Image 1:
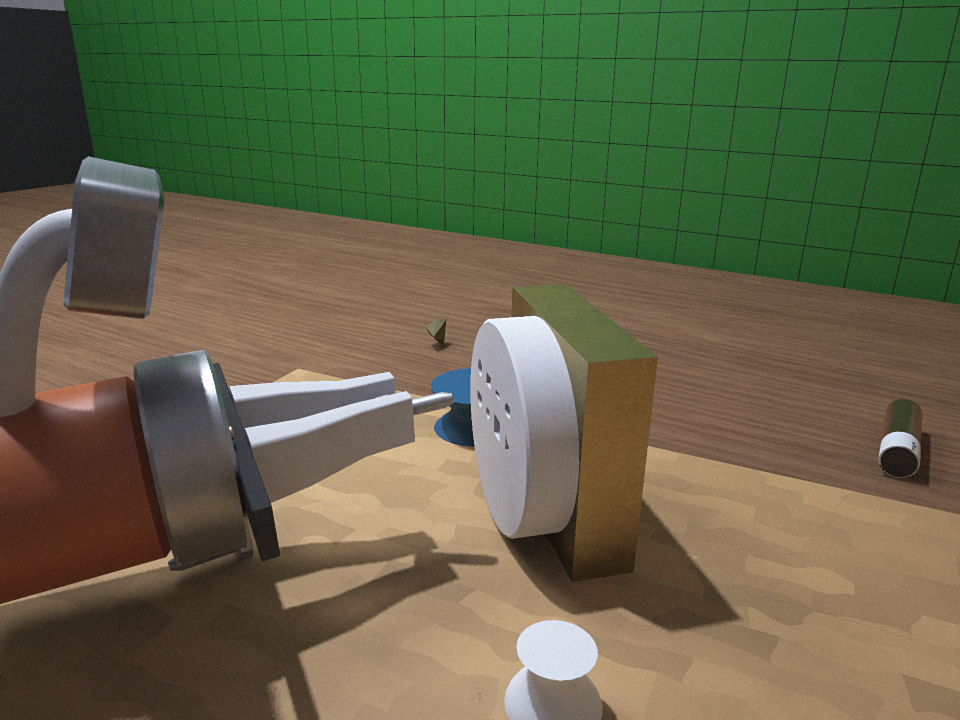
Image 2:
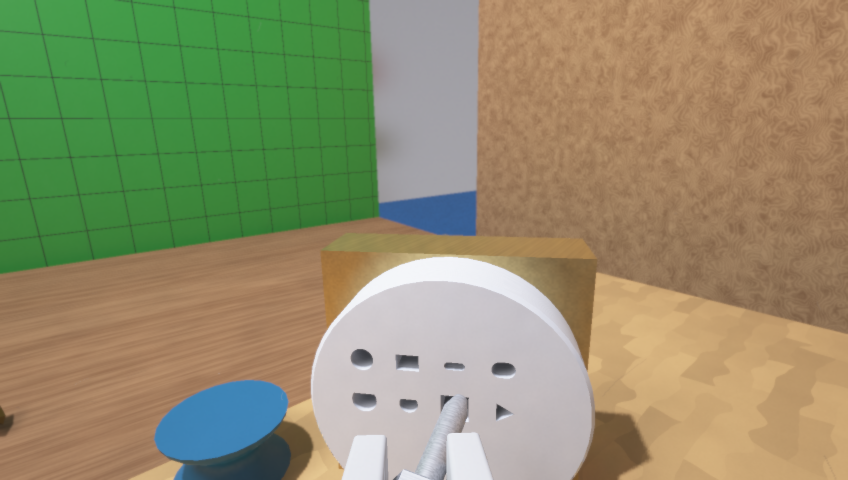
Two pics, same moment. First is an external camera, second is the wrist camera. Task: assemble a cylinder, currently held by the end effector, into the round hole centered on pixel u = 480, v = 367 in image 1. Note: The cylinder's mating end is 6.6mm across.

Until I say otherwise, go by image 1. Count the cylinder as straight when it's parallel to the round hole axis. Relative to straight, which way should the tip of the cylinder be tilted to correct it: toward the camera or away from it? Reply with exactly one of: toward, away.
away

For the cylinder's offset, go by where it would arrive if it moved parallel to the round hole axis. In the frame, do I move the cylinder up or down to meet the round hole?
up

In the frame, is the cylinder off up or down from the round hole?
down

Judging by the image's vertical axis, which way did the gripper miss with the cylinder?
Down

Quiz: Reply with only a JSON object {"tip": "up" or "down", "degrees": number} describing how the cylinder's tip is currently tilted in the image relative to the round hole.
{"tip": "up", "degrees": 8}

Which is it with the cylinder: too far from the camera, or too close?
Too close to the camera, 32.2 mm.
